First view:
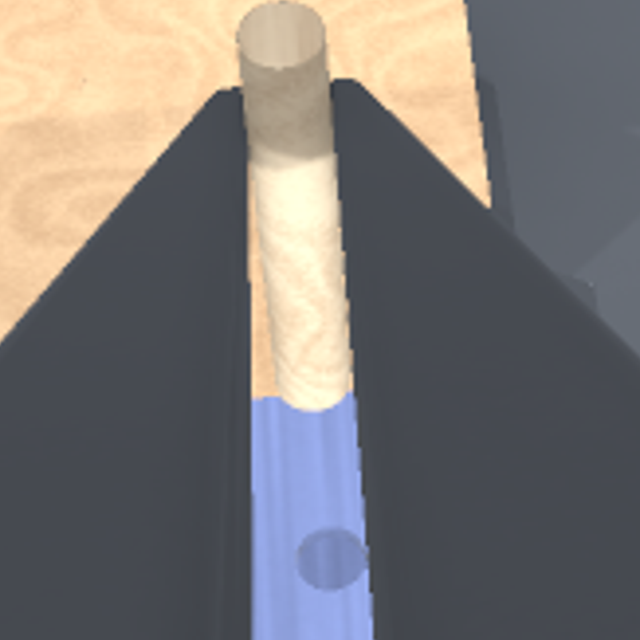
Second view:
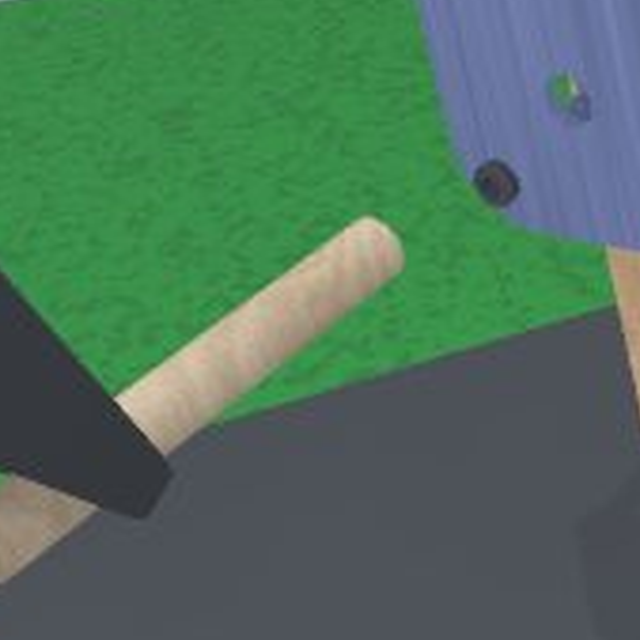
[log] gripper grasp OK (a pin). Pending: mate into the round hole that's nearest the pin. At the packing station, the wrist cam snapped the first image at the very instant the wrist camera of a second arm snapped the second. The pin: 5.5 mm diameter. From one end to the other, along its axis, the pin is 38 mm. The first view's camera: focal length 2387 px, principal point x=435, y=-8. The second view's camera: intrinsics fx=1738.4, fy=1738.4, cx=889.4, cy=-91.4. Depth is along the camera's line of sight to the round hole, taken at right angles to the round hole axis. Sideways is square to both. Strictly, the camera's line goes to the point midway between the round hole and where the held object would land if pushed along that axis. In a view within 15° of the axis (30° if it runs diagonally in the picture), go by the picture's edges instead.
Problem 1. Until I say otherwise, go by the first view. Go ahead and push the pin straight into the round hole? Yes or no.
Yes. It's lined up and straight, so push it straight in.
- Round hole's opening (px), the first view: x=331, y=558
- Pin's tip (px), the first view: x=313, y=380
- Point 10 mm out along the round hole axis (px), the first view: x=324, y=494
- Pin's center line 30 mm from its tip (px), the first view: x=288, y=118
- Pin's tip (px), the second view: x=380, y=244
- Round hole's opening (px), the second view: x=568, y=101
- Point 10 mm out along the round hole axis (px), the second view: x=501, y=152
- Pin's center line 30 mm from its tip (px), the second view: x=81, y=471
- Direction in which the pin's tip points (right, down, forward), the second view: [0.46, -0.38, 0.80]
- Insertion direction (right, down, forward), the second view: [0.46, -0.37, 0.80]
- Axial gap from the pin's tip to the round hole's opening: 25.8 mm
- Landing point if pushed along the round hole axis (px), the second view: x=568, y=102
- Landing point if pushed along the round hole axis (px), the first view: x=331, y=557

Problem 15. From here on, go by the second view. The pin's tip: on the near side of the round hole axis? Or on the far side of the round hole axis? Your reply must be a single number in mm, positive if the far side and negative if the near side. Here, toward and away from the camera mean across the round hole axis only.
0.1

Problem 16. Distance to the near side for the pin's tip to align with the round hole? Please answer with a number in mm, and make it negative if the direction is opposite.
0.1
